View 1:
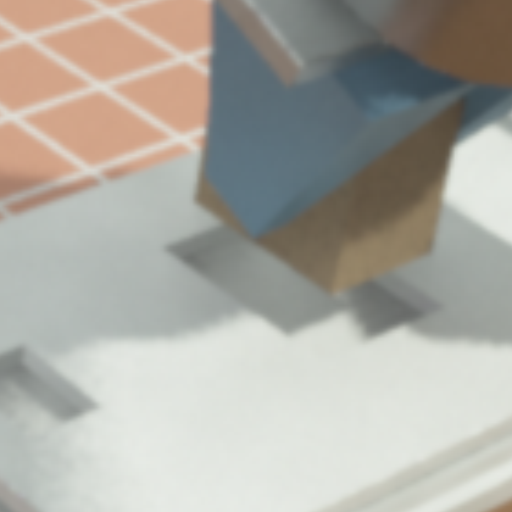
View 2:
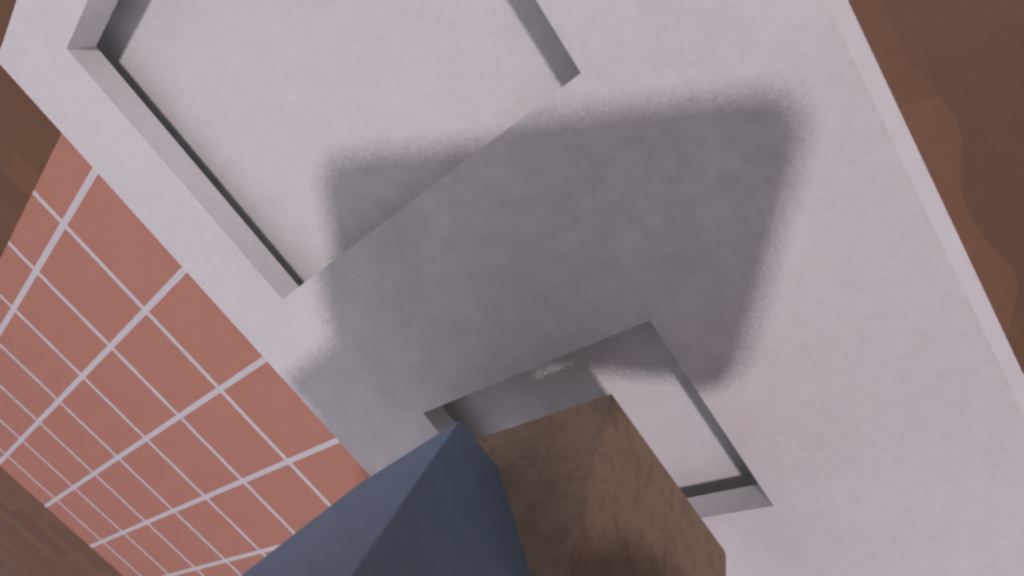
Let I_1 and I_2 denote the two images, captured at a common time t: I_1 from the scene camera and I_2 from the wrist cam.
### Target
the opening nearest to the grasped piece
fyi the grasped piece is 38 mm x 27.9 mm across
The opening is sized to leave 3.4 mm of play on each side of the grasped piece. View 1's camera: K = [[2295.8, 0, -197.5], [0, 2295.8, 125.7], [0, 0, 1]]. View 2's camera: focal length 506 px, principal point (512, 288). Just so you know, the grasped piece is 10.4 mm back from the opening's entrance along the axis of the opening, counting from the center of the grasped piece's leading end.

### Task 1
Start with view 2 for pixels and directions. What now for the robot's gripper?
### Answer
It's lined up and straight, so push it straight in.
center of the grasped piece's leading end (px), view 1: (310, 227)
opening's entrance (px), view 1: (301, 276)
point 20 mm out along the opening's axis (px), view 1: (318, 192)
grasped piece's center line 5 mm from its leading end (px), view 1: (314, 206)
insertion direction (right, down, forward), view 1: [-0.05, 0.86, 0.51]
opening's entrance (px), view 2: (580, 454)
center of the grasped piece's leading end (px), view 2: (550, 502)
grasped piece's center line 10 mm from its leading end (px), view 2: (529, 566)
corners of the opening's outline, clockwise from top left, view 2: (422, 413), (650, 320), (773, 506), (533, 546)
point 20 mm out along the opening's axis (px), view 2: (546, 570)
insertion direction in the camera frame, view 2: [0.33, -0.47, 0.82]
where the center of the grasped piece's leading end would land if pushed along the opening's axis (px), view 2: (567, 449)
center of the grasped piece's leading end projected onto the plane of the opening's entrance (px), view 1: (302, 271)

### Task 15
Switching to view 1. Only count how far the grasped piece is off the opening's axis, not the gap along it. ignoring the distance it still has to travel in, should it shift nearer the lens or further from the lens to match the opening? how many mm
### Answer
nearer the lens, 2.2 mm

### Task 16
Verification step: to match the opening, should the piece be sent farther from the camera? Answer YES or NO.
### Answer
NO
